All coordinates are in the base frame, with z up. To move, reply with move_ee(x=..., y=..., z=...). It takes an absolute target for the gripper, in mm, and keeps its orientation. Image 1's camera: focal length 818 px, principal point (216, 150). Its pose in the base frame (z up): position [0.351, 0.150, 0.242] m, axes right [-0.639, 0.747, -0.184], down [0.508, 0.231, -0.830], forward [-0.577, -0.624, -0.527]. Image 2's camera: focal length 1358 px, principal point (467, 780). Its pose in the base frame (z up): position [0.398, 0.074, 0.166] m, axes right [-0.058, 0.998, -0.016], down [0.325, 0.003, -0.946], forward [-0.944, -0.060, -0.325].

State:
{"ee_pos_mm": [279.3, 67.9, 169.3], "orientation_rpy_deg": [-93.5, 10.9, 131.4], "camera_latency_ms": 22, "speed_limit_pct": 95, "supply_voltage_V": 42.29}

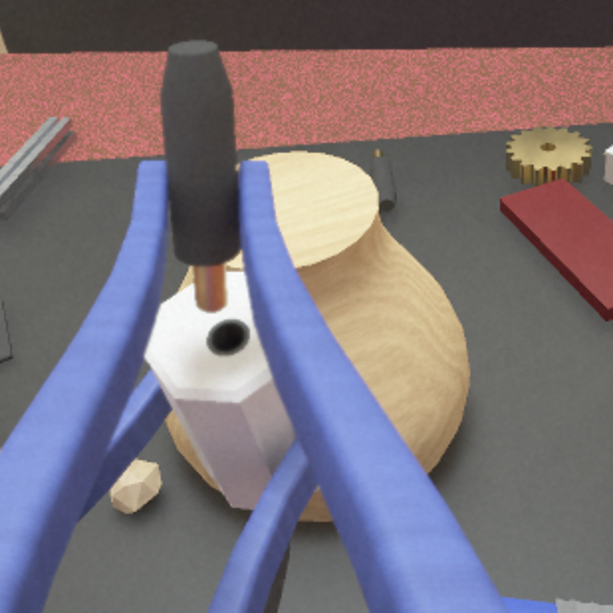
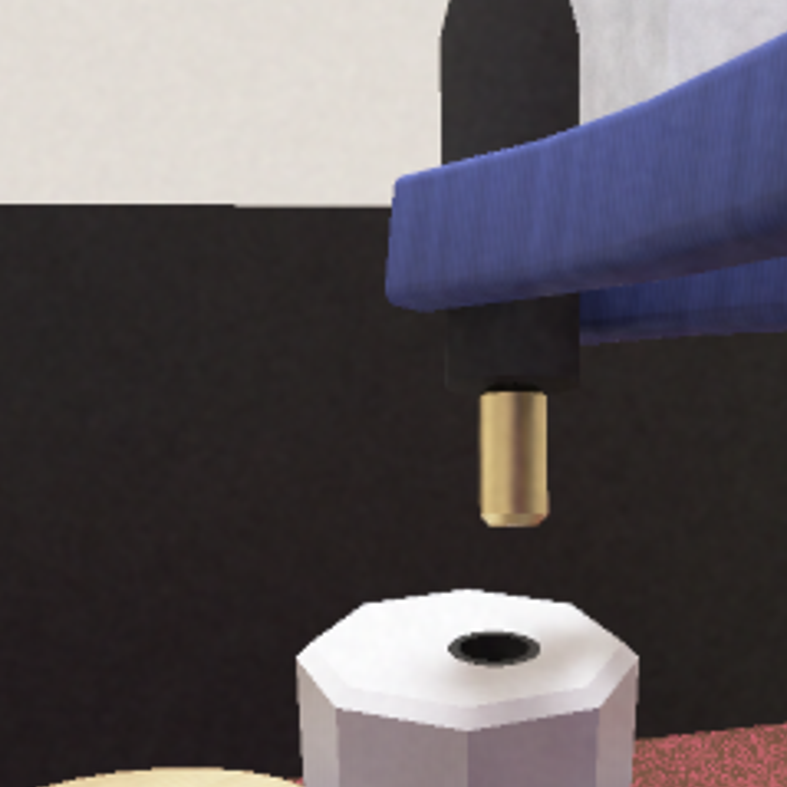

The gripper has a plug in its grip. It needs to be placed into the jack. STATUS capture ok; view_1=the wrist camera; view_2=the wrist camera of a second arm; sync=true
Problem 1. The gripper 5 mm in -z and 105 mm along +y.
move_ee(x=279.3, y=172.9, z=164.3)

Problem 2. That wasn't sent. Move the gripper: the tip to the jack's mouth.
move_ee(x=275.9, y=66.0, z=158.3)
